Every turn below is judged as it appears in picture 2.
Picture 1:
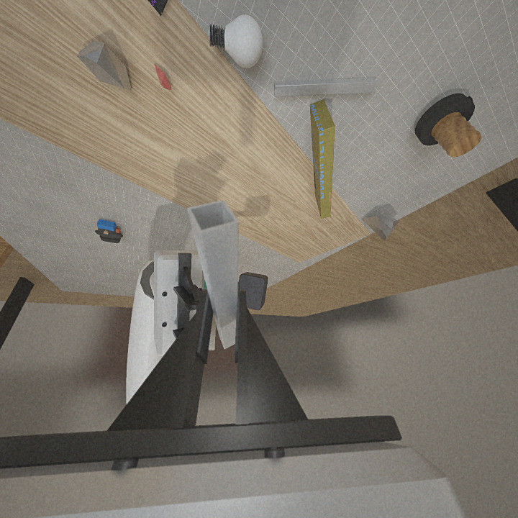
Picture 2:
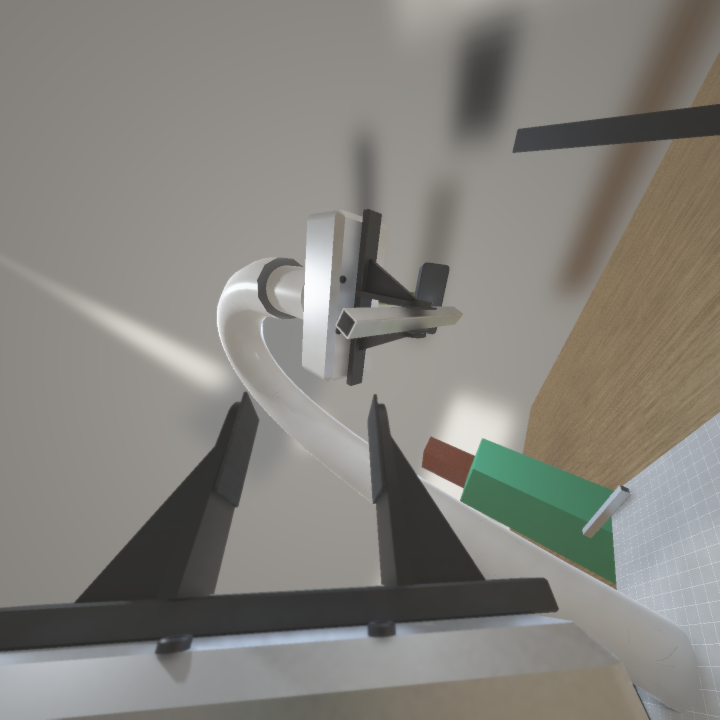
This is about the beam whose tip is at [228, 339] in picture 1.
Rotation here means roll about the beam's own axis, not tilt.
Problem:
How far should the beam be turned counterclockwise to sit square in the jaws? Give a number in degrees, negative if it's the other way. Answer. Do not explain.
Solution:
27
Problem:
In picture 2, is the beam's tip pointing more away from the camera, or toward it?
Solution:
Toward
